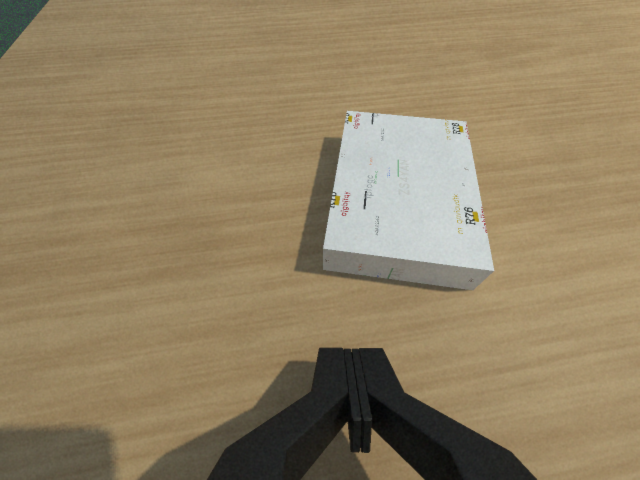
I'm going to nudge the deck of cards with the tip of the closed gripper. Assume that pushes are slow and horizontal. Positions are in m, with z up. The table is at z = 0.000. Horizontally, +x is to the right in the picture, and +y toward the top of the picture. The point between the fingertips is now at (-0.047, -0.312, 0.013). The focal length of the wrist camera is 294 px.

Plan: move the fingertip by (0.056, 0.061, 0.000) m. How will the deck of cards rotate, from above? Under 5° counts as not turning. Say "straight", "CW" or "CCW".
CCW

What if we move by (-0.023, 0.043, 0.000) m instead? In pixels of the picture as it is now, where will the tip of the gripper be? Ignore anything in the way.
(290, 251)

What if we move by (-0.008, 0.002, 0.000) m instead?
(327, 354)
